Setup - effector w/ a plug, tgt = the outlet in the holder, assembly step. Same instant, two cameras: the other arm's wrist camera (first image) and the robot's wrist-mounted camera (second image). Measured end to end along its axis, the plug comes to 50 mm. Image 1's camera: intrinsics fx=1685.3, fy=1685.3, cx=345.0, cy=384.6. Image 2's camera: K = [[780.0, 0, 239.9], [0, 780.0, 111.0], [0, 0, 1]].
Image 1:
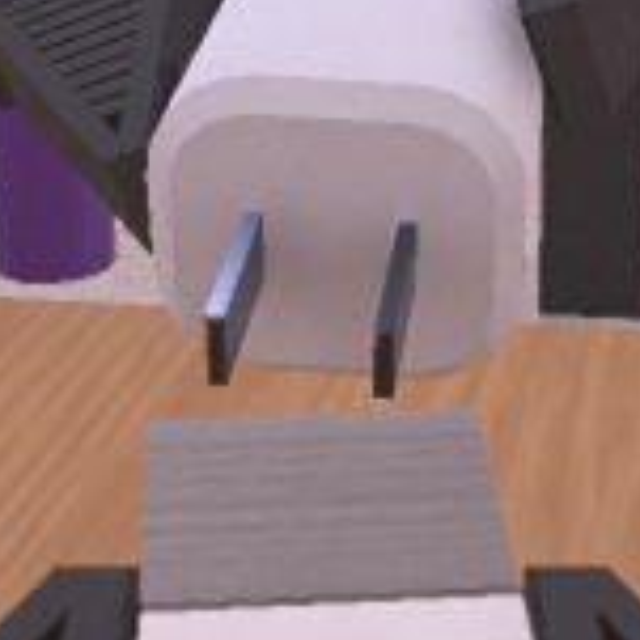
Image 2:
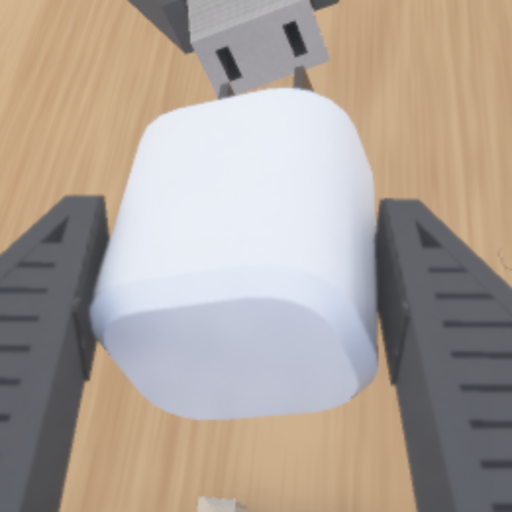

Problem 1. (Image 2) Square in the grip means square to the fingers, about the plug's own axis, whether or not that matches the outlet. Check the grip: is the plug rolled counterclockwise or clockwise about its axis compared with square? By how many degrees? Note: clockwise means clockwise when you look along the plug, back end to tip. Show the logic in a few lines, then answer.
Across its tip, its midline runs from [228, 97] to [309, 79]
Square in the fingers, that would run from [225, 85] to [311, 91]
So it's rolled about 21° counterclockwise
Answer: 21 deg counterclockwise
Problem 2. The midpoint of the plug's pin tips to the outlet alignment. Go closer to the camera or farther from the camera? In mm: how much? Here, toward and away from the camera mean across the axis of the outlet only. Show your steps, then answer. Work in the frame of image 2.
Image 2: tip at [268, 88], outlet at [261, 51]
Image 1: tip at [298, 360], outlet at [311, 496]
Let g be the gap along the axis, d the offset away from image 2's camera, and s the offset to the right in image 2
s ≈ -0.2 mm
In image 2 it looks 6.0 mm out along the axis: 0.54 g + 0.84 d = 6.0
In image 1 it looks 10.2 mm out along the axis: 0.62 g - 0.78 d - 0.08 s = 10.2
Solving: g = 14.0 mm, d = -1.9 mm
Answer: 1.9 mm farther
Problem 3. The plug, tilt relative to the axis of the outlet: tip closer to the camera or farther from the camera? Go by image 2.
Closer
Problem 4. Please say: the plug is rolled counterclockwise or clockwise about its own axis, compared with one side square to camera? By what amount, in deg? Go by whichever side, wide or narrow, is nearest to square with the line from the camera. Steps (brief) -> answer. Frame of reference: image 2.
Across its tip, its midline runs from [228, 97] to [309, 79]
Square to the camera, that would run from [225, 82] to [311, 94]
So it's rolled about 25° counterclockwise
Answer: 25 deg counterclockwise
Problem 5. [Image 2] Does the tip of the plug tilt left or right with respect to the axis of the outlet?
Right
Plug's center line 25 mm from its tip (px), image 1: [345, 202]
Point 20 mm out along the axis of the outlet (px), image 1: [295, 337]
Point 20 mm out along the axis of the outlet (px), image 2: [276, 118]
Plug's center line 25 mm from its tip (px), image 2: [252, 201]
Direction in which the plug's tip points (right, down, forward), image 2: [0.11, -0.65, 0.75]
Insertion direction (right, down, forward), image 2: [-0.09, -0.59, 0.80]
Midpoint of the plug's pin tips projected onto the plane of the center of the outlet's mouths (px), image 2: [258, 43]
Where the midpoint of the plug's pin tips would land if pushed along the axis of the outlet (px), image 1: [310, 475]
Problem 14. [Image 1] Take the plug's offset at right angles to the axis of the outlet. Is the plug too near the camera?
Yes
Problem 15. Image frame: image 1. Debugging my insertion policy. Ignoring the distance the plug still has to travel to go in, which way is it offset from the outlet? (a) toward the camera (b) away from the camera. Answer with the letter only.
a
